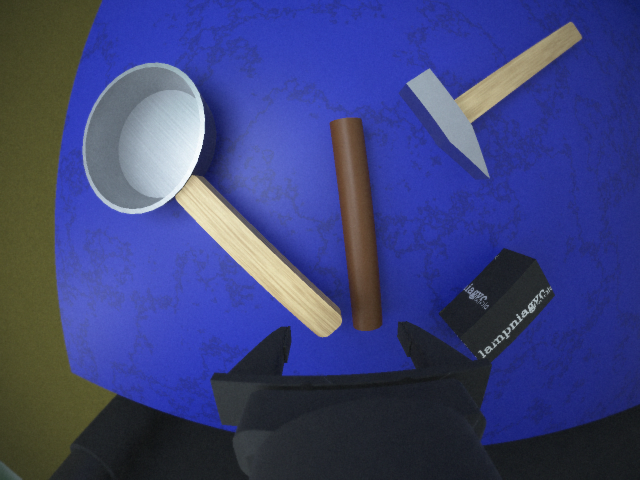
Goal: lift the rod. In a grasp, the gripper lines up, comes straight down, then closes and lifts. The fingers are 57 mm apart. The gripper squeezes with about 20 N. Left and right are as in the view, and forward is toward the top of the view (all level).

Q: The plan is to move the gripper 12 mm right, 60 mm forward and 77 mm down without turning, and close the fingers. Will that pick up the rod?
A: Yes.
